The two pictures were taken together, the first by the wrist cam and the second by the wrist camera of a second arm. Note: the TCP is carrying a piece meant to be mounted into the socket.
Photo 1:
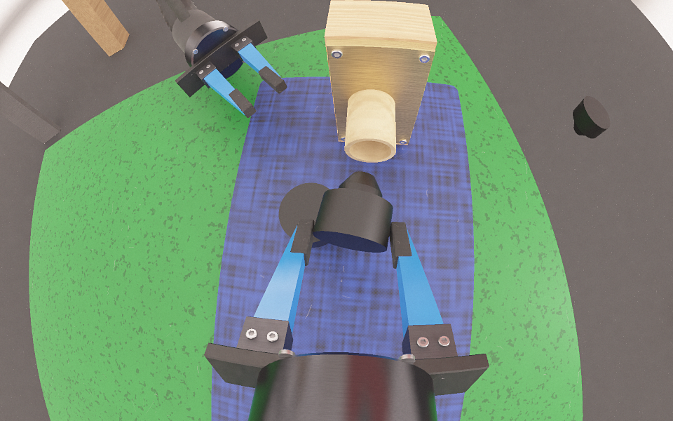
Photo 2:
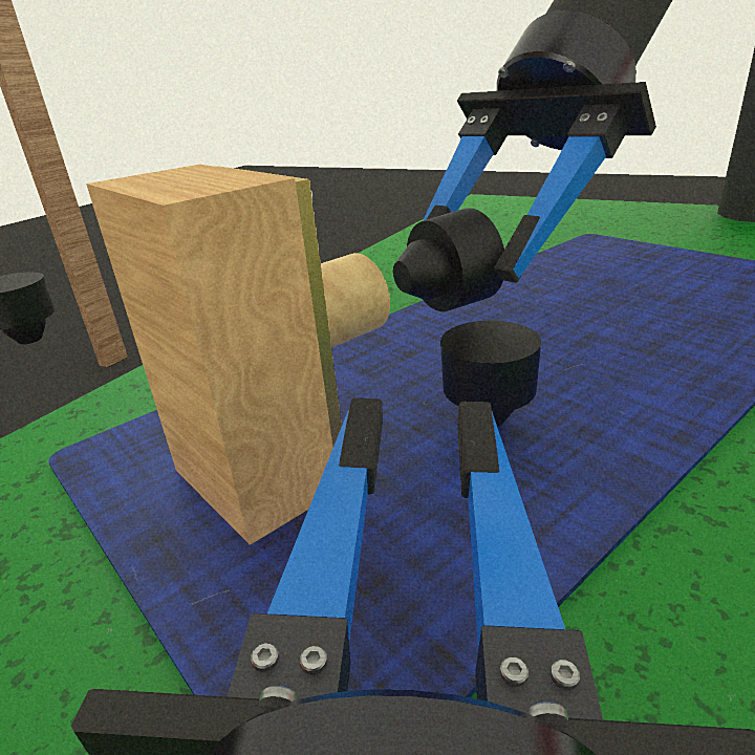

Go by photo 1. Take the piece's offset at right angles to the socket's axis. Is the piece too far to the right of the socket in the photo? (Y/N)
N
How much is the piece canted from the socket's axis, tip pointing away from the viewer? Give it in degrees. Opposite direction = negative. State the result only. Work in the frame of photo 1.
1
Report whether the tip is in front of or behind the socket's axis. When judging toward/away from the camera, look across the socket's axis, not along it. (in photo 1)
in front
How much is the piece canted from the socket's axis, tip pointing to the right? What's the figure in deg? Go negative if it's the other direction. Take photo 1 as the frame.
8
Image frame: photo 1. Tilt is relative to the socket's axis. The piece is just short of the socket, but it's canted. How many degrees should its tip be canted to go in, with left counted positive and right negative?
+8°
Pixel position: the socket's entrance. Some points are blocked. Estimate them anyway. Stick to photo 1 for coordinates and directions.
(370, 151)
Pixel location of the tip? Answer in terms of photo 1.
(363, 176)
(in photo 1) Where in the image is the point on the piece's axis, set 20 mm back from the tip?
(356, 208)
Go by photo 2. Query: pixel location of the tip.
(402, 277)
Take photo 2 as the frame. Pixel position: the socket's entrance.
(364, 291)
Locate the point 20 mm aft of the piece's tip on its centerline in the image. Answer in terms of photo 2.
(439, 265)
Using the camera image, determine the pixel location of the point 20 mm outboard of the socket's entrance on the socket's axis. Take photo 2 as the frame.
(400, 278)
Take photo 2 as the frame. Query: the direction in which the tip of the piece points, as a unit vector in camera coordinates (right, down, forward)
[-0.83, 0.34, -0.45]
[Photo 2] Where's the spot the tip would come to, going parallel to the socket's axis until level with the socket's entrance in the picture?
(369, 289)
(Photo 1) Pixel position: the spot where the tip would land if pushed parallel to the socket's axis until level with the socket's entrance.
(364, 149)
